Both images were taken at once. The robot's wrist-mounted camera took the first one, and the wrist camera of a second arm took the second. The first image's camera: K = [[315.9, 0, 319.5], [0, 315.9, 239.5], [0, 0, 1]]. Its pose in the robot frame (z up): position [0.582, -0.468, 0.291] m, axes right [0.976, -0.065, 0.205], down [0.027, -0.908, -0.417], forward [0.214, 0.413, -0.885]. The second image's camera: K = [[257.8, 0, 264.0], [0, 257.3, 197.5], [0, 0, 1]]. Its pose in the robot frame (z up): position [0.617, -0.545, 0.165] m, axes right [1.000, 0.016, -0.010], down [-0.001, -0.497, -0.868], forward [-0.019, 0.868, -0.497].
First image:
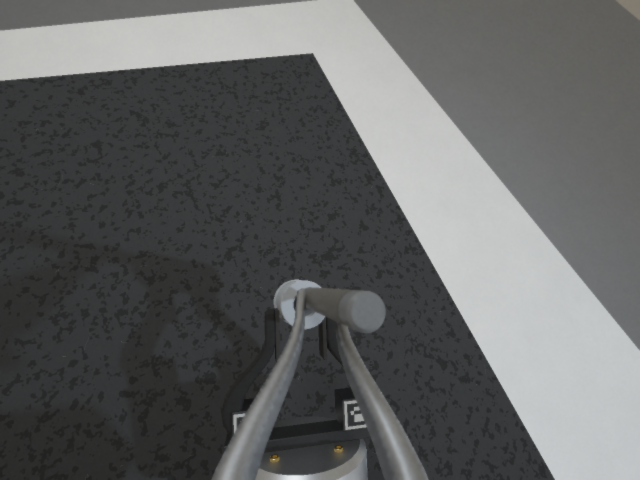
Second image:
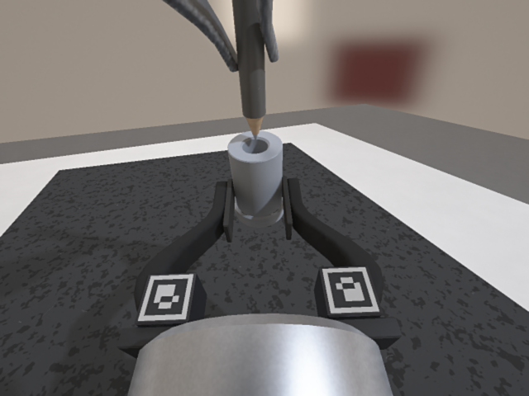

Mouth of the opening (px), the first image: (304, 304)
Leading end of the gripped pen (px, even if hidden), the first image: (305, 296)
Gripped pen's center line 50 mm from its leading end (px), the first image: (326, 301)
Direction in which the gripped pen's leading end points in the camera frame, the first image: [-0.21, 0.13, 0.97]
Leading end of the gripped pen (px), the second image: (255, 139)
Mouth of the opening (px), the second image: (255, 144)
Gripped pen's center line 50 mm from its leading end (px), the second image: (248, 10)
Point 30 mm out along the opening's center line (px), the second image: (249, 77)
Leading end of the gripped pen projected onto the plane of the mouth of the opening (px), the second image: (255, 139)
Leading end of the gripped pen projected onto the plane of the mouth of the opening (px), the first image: (305, 296)

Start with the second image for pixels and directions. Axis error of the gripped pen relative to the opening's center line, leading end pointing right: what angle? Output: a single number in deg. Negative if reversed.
-0.7

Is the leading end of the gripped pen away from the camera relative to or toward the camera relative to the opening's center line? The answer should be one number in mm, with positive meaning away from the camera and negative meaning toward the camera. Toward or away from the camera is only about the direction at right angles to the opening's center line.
4.3

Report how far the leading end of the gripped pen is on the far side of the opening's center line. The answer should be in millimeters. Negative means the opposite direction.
4.3

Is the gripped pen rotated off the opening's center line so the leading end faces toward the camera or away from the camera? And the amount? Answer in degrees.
Away, 1.0°
